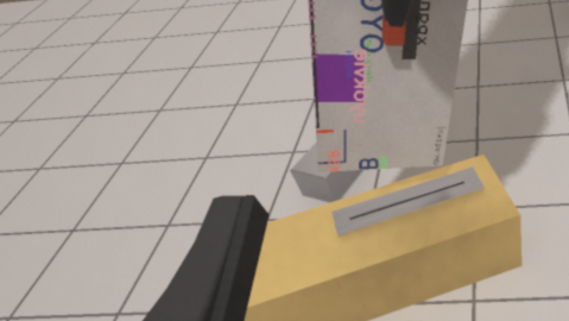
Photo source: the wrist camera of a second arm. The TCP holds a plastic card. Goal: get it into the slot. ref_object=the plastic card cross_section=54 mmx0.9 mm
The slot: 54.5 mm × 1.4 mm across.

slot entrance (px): (408, 199)
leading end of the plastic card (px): (383, 168)
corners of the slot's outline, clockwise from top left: (351, 216), (461, 181), (462, 182), (352, 218)
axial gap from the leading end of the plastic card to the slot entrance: 16.2 mm
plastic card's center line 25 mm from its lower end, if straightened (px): (367, 120)
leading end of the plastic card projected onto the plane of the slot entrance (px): (391, 195)

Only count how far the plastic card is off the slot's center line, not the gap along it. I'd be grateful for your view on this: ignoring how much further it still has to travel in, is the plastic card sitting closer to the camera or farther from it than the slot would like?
farther

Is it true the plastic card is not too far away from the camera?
No

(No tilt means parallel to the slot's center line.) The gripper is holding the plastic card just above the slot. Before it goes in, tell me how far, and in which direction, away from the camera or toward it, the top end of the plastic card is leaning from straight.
2 degrees, away from the camera

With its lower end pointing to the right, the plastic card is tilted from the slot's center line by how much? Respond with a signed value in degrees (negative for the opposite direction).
-17

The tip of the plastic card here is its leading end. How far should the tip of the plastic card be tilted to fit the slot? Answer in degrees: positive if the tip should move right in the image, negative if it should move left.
+17°
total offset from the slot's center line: 8.8 mm
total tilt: 17°
